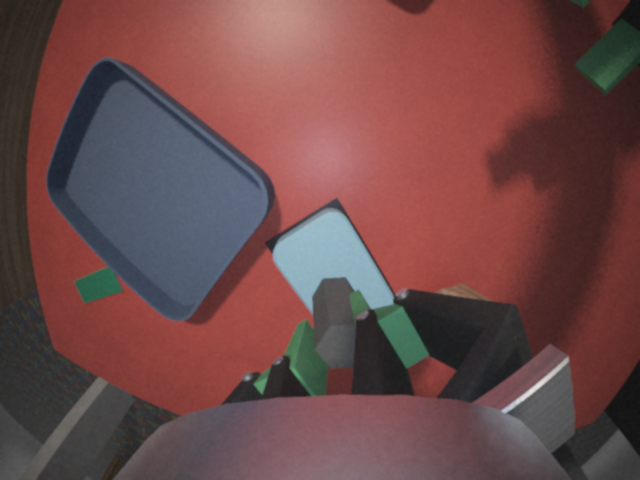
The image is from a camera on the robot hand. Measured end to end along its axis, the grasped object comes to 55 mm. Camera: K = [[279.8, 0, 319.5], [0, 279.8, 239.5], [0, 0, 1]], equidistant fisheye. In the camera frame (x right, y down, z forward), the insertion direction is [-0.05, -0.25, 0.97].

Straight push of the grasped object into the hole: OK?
Yes. It's lined up and straight, so push it straight in.
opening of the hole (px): (334, 295)
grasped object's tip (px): (334, 295)
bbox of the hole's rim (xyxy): [313, 277, 355, 313]
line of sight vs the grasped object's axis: 26 degrees
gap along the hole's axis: 0.0002 m
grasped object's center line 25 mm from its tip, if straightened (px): (338, 315)
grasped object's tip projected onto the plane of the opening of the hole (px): (334, 295)
